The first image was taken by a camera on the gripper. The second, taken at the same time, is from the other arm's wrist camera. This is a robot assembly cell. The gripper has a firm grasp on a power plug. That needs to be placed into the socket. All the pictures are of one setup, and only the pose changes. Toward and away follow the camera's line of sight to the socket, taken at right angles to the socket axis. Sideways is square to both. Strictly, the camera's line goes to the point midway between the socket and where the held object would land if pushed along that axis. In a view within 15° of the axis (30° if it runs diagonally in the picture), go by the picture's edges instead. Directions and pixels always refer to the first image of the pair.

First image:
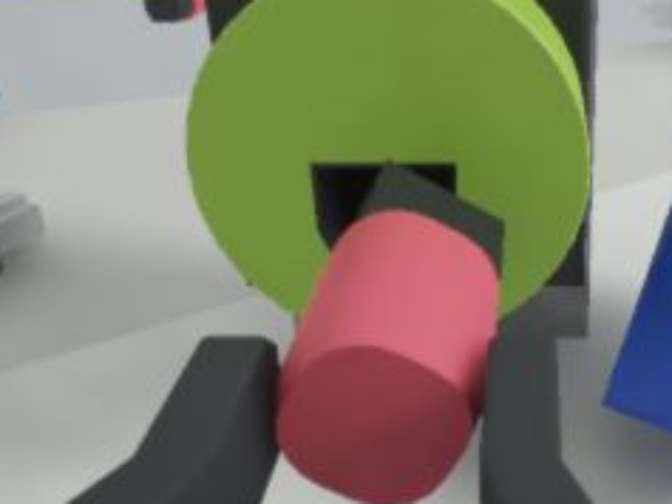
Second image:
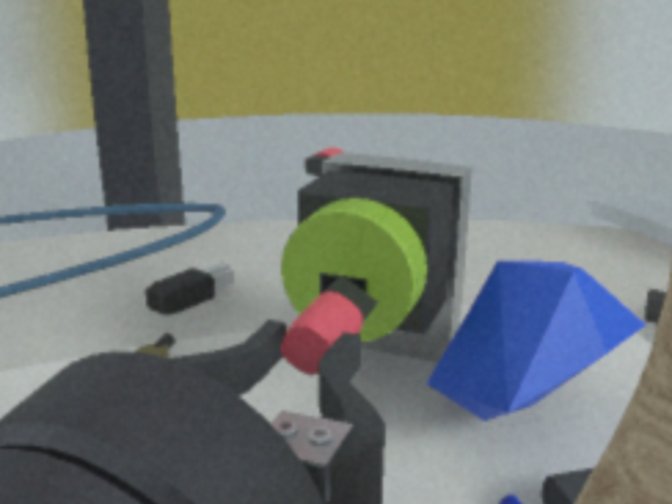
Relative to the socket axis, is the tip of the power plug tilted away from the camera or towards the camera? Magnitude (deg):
0 degrees

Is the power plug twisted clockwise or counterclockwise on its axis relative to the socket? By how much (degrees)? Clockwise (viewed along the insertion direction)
31 degrees clockwise

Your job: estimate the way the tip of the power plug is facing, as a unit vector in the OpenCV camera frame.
[0.00, -0.46, 0.89]

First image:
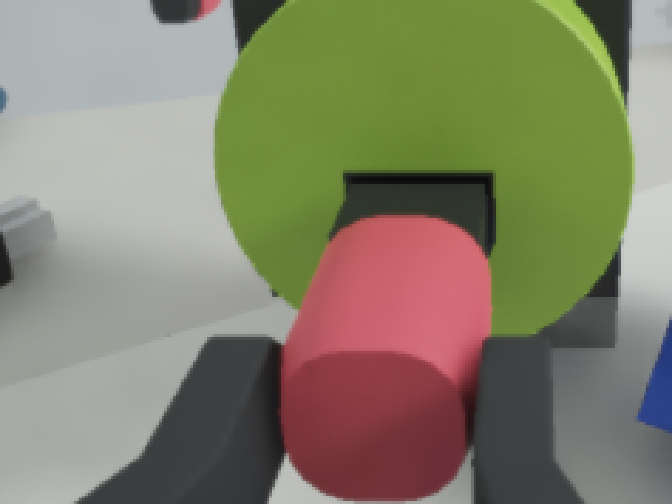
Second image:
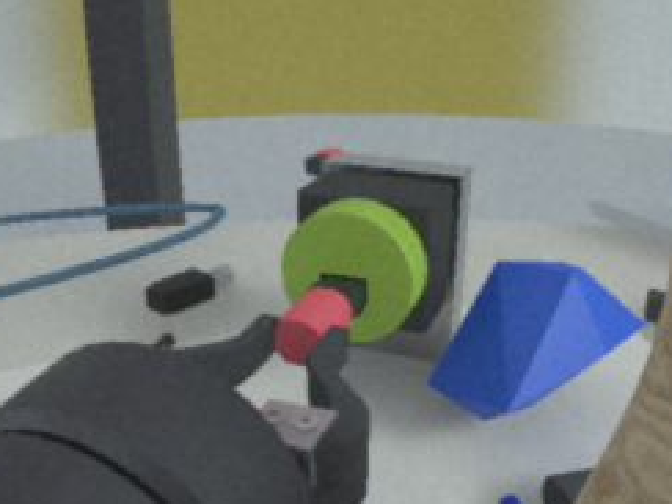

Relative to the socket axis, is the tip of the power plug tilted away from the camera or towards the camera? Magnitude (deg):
0 degrees

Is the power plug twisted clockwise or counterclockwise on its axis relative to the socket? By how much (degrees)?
0 degrees

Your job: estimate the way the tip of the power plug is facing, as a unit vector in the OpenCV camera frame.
[0.00, -0.46, 0.89]

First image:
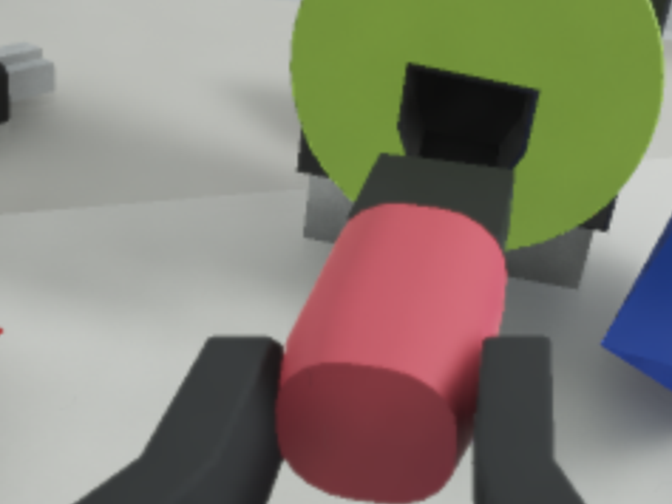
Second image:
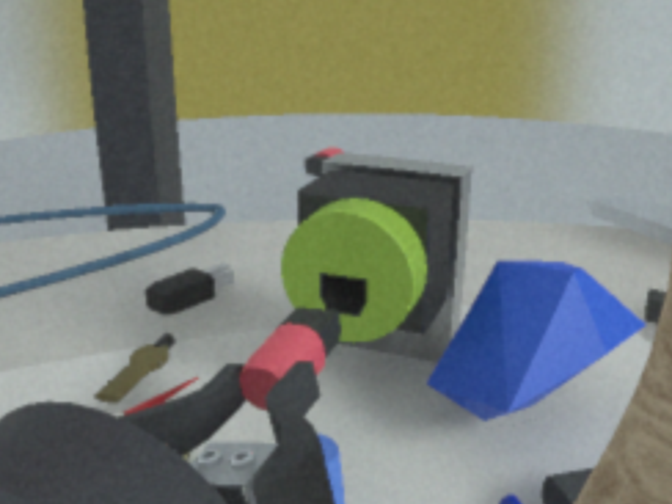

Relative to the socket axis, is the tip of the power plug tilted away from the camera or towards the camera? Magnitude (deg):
6 degrees towards

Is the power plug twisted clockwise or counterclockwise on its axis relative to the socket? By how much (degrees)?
6 degrees counterclockwise

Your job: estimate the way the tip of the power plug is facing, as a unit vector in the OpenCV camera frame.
[0.09, -0.55, 0.83]

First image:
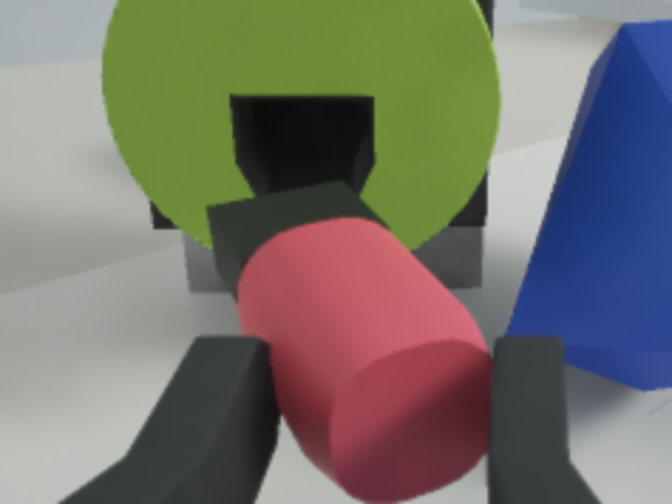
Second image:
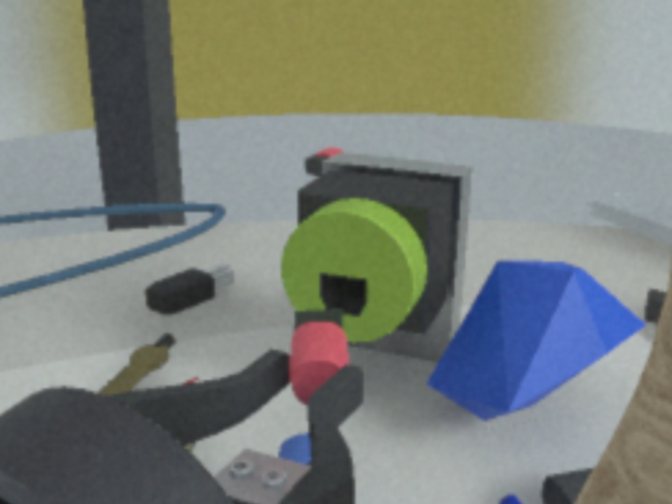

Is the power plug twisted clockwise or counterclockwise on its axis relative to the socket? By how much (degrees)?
3 degrees counterclockwise

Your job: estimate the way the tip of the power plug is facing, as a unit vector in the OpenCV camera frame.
[-0.49, -0.42, 0.77]

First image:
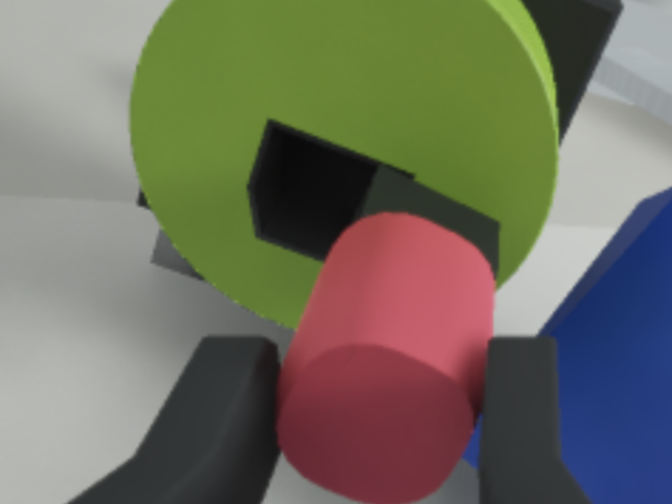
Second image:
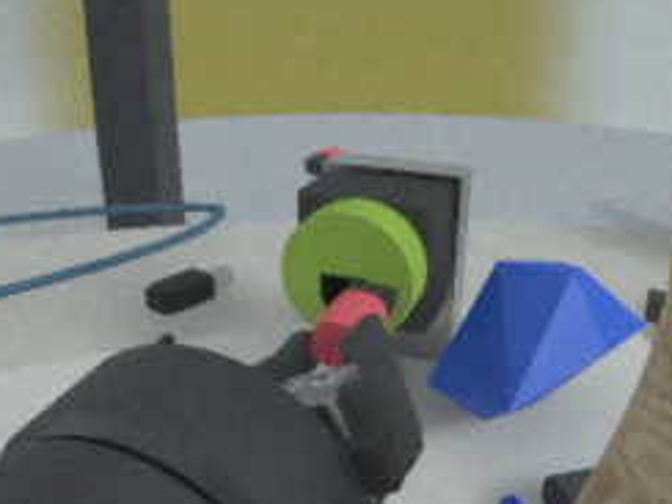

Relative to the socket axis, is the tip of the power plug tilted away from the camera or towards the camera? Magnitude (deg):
1 degree away

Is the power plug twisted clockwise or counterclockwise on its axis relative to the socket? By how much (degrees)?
5 degrees clockwise

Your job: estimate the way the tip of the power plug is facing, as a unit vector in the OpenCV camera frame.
[-0.02, -0.45, 0.89]

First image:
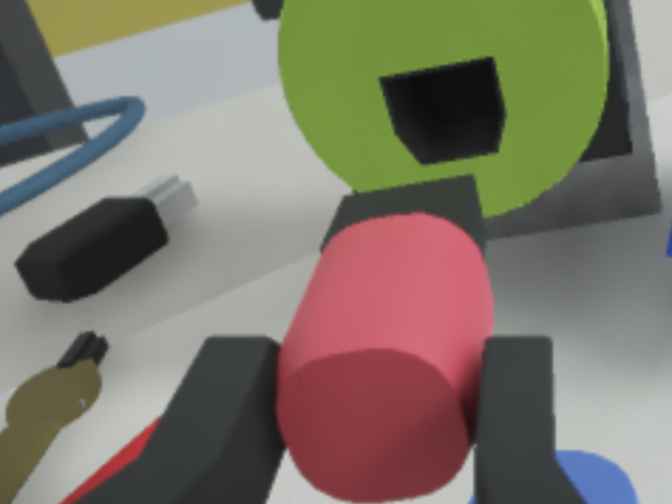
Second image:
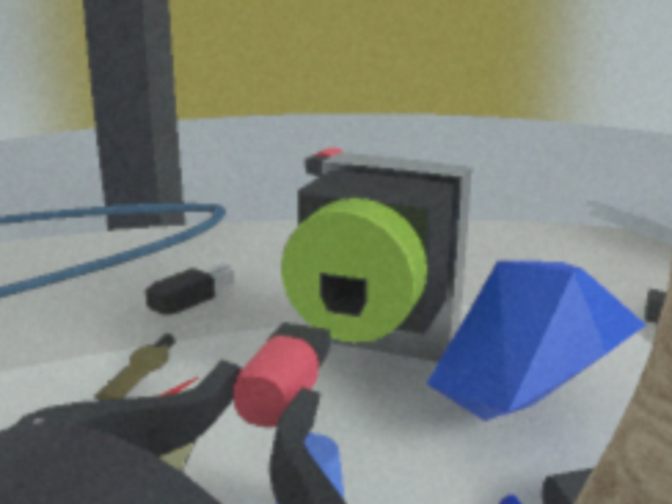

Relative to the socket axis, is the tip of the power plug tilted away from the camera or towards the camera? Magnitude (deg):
4 degrees away

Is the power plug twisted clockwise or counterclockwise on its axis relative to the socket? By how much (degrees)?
1 degree clockwise

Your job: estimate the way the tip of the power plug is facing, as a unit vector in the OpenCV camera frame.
[0.00, -0.46, 0.89]
